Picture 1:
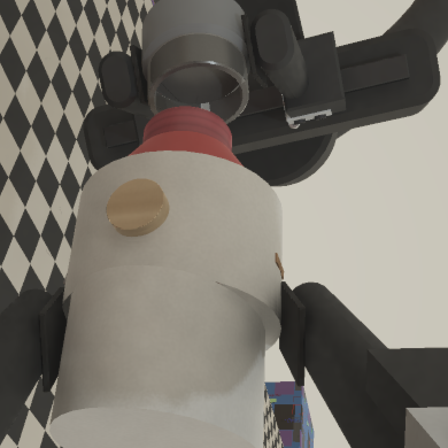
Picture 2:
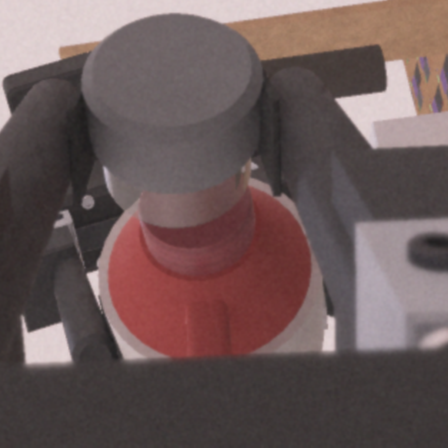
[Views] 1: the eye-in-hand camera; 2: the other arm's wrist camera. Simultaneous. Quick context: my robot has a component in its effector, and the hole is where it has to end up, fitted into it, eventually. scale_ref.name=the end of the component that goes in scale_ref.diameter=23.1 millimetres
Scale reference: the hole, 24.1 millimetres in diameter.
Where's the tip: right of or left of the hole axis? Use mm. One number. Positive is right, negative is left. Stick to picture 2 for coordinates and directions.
2.8
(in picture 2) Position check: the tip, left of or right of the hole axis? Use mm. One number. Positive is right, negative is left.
2.8
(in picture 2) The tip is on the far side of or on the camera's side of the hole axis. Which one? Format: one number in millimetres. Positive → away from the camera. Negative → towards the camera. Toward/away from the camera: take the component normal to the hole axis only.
1.7
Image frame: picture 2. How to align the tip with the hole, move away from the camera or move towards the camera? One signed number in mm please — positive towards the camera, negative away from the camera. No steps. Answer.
1.7
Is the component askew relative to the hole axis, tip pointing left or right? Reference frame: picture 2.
Left
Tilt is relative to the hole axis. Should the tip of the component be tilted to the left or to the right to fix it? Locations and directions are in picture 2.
The tip should be tilted to the right.
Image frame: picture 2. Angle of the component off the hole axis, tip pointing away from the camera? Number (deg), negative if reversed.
-2
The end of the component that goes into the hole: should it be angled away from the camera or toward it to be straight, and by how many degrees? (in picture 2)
Away from the camera, 2°
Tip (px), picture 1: (188, 135)
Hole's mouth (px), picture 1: (198, 99)
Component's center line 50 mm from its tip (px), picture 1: (172, 306)
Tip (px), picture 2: (194, 200)
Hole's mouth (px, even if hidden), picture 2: (177, 167)
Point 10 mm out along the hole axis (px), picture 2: (179, 199)
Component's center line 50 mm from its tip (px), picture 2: (219, 317)
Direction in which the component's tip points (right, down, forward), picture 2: [-0.15, -0.67, -0.73]
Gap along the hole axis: 12.8 mm
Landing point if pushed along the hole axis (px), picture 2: (192, 160)
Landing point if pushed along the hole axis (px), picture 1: (186, 97)
